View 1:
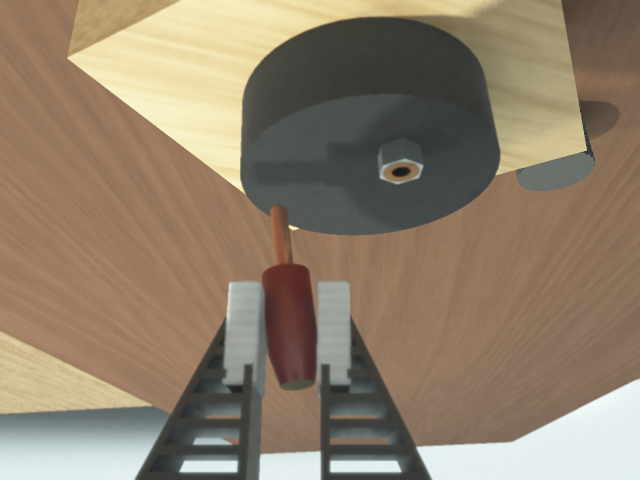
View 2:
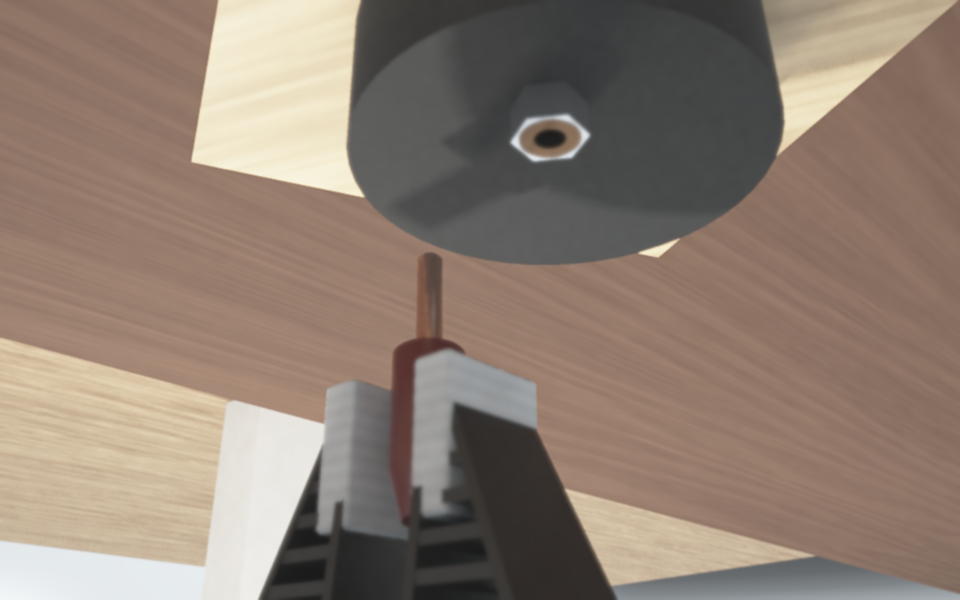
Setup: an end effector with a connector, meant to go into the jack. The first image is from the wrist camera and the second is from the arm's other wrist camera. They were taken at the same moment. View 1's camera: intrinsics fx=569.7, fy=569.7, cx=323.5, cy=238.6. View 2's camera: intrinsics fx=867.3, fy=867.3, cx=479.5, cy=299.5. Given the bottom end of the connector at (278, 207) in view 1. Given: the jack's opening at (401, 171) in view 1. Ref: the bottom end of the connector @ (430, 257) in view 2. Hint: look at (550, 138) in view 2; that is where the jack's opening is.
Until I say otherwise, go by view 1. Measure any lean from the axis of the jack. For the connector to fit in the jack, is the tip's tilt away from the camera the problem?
Yes
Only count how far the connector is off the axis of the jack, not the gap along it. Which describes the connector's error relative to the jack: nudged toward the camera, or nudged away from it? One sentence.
It's nudged away from the camera.
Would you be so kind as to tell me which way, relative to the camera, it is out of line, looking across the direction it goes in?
Away from the camera
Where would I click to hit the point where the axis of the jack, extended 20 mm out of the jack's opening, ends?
(410, 250)
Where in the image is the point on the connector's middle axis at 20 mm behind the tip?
(286, 283)
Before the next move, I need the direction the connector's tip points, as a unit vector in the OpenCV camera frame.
[-0.13, -0.86, 0.50]
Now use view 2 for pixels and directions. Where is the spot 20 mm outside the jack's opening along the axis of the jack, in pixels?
(557, 267)
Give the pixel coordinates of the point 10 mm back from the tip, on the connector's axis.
(429, 310)
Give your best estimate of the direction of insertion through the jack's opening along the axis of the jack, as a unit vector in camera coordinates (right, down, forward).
[-0.01, -0.89, 0.45]
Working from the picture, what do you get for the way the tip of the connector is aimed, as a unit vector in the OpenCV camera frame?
[-0.03, -0.83, 0.55]
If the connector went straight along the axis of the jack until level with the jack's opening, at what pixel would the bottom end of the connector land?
(430, 231)
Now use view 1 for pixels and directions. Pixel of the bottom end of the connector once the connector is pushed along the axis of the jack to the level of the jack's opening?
(278, 190)
